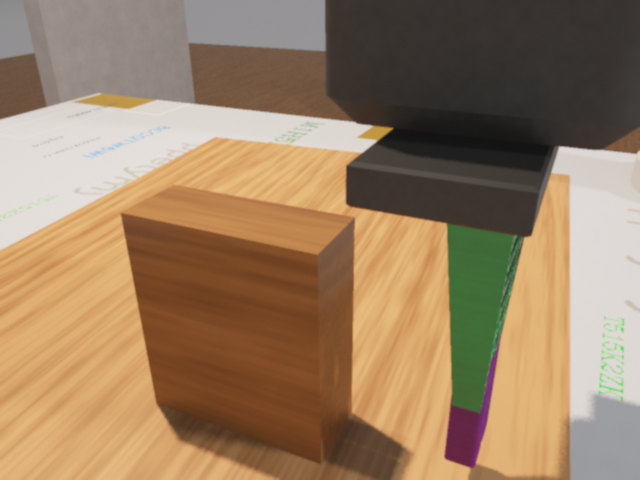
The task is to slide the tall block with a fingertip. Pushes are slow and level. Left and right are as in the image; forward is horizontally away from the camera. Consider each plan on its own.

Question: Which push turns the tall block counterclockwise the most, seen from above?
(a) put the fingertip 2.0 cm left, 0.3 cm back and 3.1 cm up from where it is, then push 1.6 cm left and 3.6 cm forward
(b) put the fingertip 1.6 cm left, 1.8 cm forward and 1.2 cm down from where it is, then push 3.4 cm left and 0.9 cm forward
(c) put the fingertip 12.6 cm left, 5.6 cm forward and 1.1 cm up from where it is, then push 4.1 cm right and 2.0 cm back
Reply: (a)

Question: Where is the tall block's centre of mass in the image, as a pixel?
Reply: (245, 320)
